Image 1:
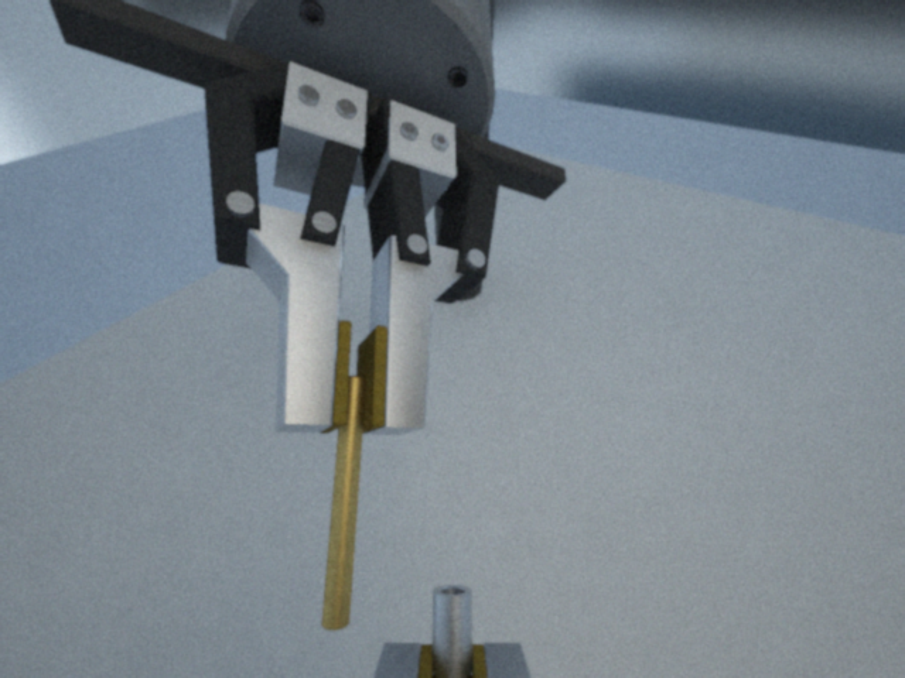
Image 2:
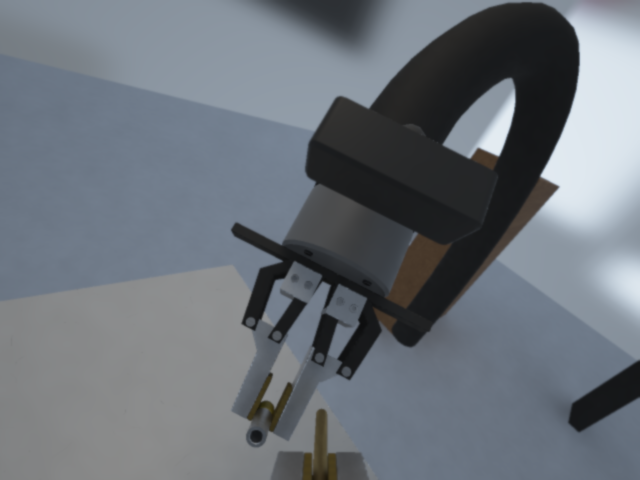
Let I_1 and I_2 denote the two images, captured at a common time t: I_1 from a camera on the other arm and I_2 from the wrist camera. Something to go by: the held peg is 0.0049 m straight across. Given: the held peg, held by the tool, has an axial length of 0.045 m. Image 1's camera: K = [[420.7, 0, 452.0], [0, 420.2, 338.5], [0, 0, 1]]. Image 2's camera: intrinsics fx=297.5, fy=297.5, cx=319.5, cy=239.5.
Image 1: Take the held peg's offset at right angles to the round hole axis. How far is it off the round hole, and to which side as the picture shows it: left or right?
23 mm to the left
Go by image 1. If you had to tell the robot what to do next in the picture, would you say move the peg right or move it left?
I'd say move it right.
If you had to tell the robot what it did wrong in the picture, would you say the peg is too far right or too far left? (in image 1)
I'd say it's too far left.
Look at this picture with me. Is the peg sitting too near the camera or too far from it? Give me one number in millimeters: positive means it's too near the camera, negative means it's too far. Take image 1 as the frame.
+19 mm
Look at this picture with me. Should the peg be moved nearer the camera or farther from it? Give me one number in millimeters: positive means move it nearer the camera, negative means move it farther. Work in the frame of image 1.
-19 mm
